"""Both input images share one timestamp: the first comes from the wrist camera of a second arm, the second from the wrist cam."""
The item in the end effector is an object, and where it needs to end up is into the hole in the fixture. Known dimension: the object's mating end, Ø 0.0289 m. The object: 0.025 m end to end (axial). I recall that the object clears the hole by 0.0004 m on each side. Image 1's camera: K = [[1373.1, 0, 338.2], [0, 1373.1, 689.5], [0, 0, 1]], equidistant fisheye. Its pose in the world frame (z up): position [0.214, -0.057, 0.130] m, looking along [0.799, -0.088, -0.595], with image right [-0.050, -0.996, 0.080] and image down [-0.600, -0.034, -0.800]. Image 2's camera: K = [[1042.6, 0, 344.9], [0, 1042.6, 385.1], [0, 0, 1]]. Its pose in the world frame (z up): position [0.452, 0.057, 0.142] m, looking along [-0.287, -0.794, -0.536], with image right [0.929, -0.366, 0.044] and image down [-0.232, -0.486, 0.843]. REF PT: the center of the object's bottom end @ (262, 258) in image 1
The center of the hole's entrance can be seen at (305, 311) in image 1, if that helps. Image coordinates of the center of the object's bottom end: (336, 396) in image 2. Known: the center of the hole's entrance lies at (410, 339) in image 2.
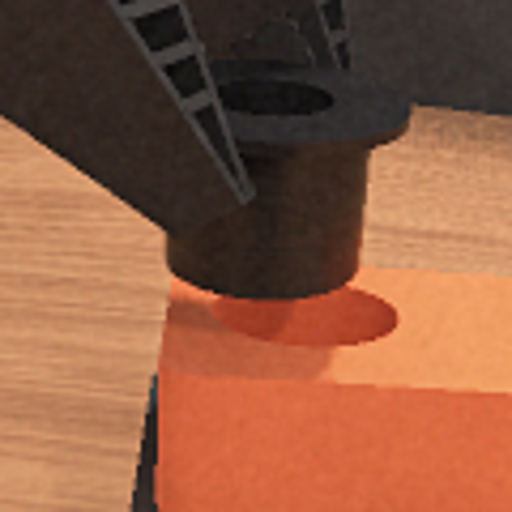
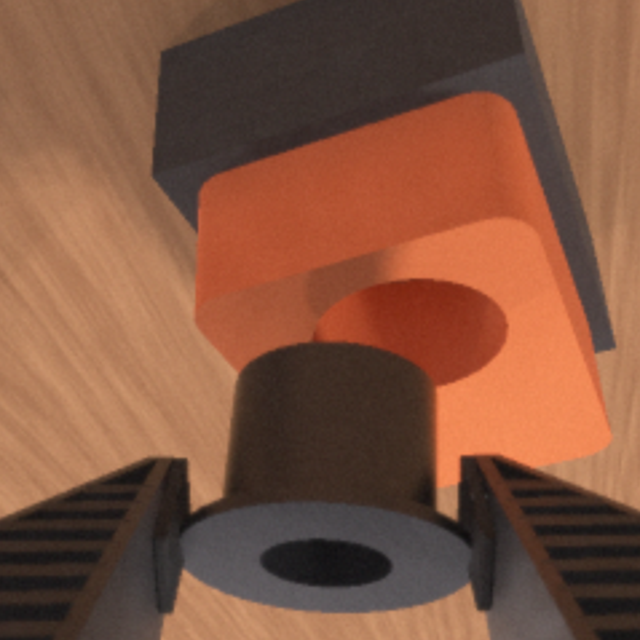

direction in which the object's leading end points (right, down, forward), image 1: [-0.08, 0.74, 0.67]
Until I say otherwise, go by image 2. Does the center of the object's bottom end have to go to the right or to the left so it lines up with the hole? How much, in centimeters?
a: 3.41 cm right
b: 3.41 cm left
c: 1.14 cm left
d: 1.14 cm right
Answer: d
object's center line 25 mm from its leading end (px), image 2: (326, 562)
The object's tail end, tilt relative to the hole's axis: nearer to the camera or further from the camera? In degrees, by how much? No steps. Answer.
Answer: further, 1.4°
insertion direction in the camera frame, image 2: [-0.04, -0.84, 0.54]
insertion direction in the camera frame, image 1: [-0.08, 0.80, 0.60]
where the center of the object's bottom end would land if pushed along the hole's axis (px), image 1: (257, 331)
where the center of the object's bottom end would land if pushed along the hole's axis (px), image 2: (332, 329)
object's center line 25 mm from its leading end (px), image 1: (271, 98)
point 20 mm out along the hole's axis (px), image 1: (314, 190)
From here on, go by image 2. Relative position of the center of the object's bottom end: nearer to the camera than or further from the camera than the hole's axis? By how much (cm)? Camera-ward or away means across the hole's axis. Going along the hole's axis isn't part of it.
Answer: nearer, 0.42 cm
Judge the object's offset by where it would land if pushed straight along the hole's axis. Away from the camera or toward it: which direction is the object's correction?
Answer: Away from the camera.
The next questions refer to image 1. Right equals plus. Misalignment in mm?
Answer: -7.1 mm
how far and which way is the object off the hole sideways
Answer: 7.1 mm left
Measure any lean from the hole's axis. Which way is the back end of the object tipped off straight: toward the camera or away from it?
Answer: The back end is tipped toward the camera.
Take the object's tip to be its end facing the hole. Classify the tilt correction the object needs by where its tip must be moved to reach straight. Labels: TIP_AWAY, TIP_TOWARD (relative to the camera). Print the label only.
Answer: TIP_TOWARD
